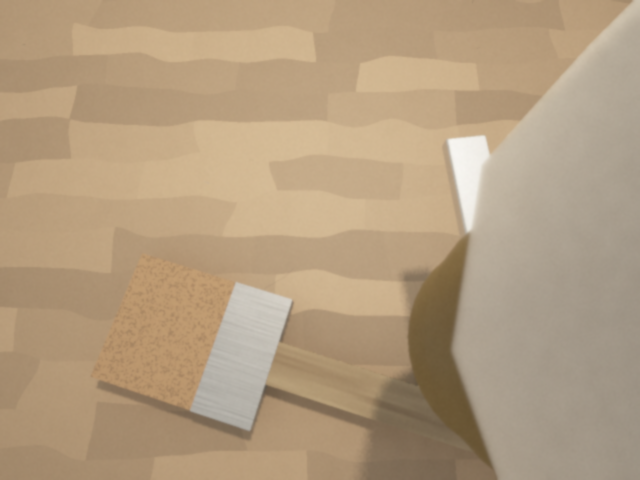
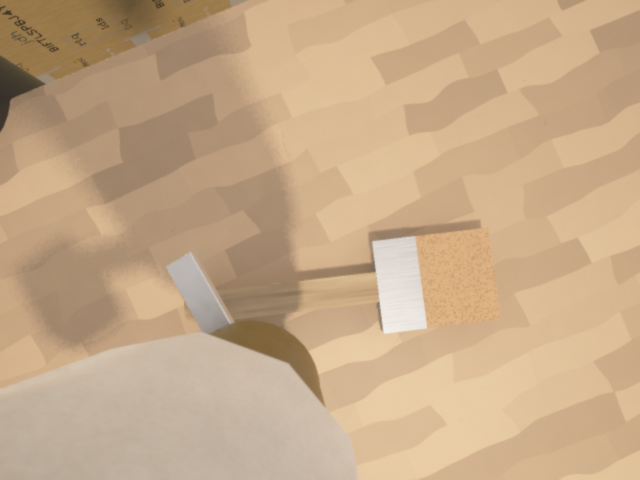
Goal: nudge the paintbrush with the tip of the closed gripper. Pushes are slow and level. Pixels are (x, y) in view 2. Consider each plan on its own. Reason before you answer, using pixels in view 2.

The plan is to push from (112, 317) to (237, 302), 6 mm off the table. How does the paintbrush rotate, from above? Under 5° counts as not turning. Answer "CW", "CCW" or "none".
Center of mass: (376, 286)
The line of the push goes through the center of mass.
That leaves almost no lever to turn it.
Answer: none

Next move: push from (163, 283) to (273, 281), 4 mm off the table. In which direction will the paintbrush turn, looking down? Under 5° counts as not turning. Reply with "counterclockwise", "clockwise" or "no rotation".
Center of mass: (376, 286)
Looking along the push, its line passes 4 mm left of the center of mass.
That leaves almost no lever to turn it.
Answer: no rotation

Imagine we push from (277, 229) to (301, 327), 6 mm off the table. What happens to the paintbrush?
Center of mass: (376, 286)
Looking along the push, its line passes 51 mm right of the center of mass.
Pushing on the right turns it counterclockwise.
Answer: It slides, and turns counterclockwise by about 20° (seen from above).

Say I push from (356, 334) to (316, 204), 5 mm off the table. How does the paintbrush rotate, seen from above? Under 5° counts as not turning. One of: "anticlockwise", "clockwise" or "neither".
Center of mass: (376, 286)
Looking along the push, its line passes 20 mm left of the center of mass.
Pushing on the left turns it clockwise.
Answer: clockwise

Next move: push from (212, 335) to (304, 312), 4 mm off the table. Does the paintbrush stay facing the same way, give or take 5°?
Center of mass: (376, 286)
Looking along the push, its line passes 5 mm right of the center of mass.
The fingertip meets that side 82° from head-on, so it slides along it, and the force ends up near the center of mass.
Answer: Yes
